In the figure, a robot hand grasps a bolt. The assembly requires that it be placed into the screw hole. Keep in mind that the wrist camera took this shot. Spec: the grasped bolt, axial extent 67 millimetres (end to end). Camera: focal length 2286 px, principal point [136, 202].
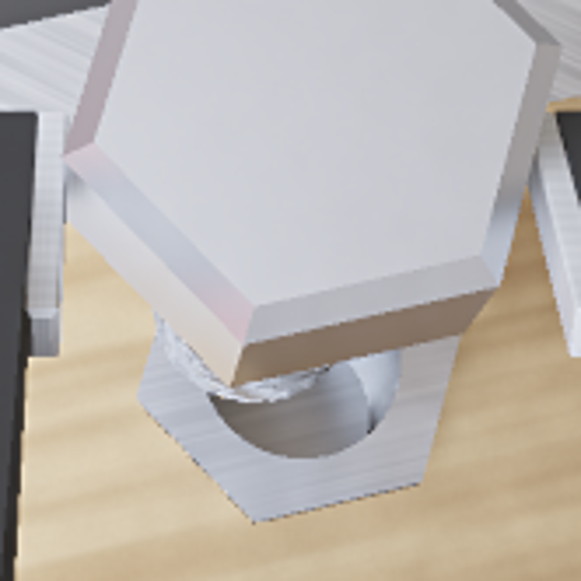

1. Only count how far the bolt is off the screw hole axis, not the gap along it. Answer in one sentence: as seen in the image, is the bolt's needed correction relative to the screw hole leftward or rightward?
Its needed correction is rightward.
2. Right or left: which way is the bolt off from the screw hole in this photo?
It's off to the left.
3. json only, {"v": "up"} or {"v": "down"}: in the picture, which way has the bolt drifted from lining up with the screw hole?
{"v": "up"}
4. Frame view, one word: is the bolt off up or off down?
up
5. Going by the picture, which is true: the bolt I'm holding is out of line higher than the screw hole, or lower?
higher
